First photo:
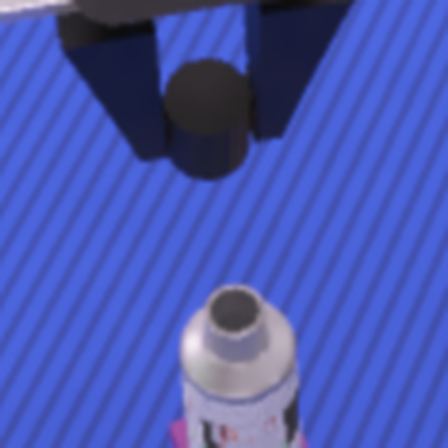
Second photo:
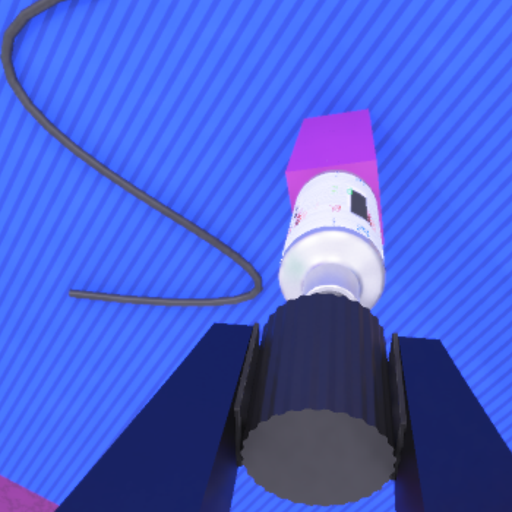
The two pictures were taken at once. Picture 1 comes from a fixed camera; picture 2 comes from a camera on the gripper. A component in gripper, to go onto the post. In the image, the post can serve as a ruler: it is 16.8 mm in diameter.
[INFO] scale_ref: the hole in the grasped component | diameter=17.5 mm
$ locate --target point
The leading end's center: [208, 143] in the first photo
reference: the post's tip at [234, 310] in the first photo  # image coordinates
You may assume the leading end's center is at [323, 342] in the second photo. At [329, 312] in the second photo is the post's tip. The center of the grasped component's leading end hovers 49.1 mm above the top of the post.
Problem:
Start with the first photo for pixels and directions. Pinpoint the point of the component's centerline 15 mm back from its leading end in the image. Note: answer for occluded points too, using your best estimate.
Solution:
[207, 116]
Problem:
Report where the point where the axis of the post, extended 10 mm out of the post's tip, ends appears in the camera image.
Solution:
[233, 291]
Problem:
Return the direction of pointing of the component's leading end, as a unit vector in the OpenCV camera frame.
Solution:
[-0.04, 0.49, 0.87]
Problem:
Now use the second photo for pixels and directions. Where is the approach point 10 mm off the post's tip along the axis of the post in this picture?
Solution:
[328, 331]
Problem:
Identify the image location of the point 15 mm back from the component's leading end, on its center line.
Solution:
[320, 403]
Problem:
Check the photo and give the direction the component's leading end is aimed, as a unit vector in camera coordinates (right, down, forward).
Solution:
[0.08, -0.59, 0.80]
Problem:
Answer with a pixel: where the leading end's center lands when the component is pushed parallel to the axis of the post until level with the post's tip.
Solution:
[330, 238]
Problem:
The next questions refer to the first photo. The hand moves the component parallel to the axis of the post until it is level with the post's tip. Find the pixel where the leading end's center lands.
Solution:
[216, 243]
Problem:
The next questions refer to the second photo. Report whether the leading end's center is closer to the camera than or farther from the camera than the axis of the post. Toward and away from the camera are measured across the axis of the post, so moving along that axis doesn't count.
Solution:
Closer
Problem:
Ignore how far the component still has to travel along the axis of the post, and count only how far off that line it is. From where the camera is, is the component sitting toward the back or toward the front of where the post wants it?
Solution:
front
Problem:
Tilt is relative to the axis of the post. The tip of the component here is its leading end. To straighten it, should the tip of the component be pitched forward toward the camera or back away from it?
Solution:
The tip should be pitched back away from the camera.
